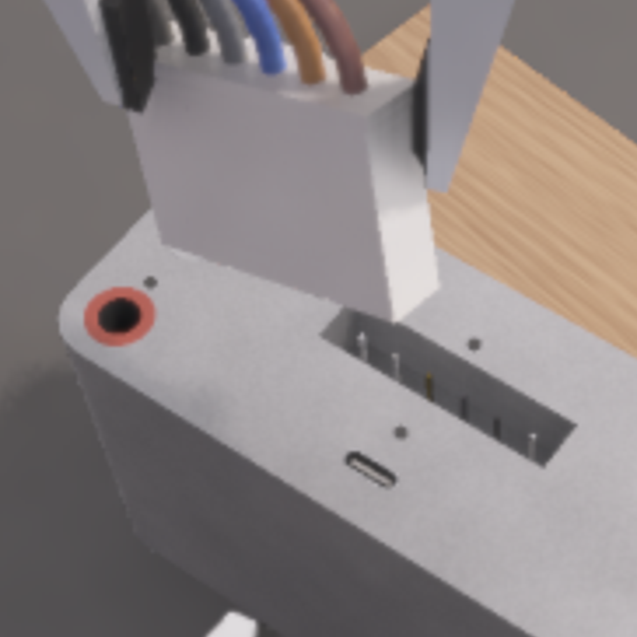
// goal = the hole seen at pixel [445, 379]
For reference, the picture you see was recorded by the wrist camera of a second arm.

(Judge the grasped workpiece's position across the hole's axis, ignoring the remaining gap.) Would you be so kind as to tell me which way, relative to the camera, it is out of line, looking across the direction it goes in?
Toward the camera

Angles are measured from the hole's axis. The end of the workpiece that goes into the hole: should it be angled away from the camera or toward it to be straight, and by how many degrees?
Away from the camera, 21°

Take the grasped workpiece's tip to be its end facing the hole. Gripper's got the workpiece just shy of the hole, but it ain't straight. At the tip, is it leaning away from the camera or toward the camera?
Toward

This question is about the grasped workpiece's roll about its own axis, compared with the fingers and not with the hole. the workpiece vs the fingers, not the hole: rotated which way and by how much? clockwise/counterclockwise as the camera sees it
clockwise, 25°

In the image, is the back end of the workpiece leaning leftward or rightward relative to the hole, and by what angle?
Leftward, 4°

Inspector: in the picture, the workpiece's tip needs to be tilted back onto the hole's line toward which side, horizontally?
Left

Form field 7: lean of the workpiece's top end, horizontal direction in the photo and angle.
Left, 4°

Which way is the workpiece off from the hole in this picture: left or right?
left

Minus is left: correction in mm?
18.7 mm
